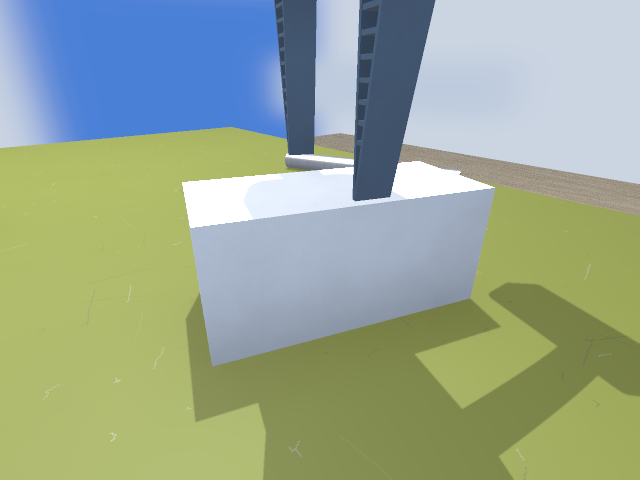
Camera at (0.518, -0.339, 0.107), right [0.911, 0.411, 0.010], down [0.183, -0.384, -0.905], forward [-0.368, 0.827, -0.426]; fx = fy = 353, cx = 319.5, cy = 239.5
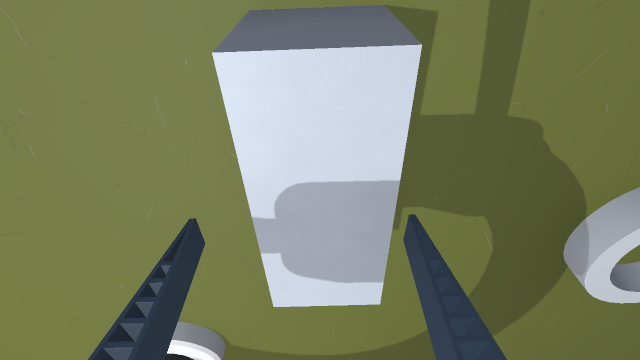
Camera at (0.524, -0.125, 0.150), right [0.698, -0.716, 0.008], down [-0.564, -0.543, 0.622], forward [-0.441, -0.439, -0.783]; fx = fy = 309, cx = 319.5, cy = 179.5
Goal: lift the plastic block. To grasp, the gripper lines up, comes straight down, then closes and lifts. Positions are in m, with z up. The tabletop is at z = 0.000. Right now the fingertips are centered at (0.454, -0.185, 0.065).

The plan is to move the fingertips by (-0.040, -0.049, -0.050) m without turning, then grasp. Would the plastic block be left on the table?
No

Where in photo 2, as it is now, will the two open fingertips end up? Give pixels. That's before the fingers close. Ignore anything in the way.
(257, 239) and (382, 237)

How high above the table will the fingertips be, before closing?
0.015 m
